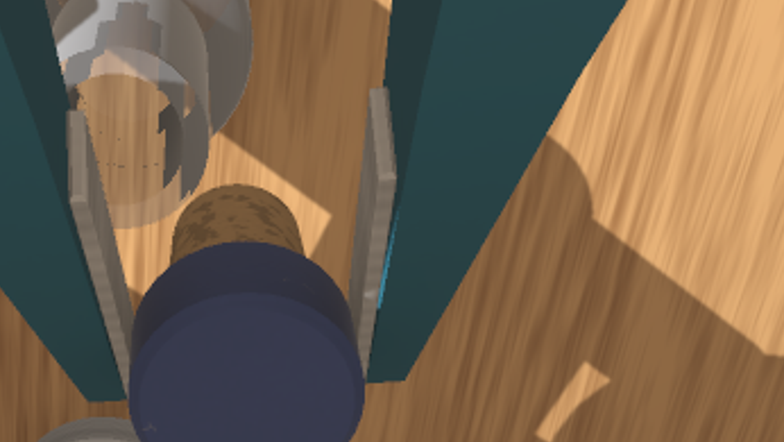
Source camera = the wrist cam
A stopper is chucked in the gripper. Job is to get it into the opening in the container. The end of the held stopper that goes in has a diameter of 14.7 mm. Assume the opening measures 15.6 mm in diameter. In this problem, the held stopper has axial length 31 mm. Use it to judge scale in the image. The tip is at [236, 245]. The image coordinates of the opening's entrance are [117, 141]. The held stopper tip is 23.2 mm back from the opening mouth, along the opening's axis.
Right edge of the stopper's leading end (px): [300, 248]
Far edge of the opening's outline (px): [116, 205]
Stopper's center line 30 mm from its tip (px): [246, 401]
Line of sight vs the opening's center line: 20°
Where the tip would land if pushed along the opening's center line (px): [231, 163]
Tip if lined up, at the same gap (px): [106, 221]
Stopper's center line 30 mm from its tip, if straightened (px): [245, 391]

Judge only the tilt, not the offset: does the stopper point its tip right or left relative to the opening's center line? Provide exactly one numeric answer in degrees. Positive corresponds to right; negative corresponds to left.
0

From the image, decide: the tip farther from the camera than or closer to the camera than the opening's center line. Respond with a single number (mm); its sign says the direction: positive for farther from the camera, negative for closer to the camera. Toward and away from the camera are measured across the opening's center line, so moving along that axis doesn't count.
1.9

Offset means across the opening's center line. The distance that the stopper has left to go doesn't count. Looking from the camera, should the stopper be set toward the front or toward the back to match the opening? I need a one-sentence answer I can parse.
It should be set toward the front.

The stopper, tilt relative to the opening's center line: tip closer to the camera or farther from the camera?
Closer

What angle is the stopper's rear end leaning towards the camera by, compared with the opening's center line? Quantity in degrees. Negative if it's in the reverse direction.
-2
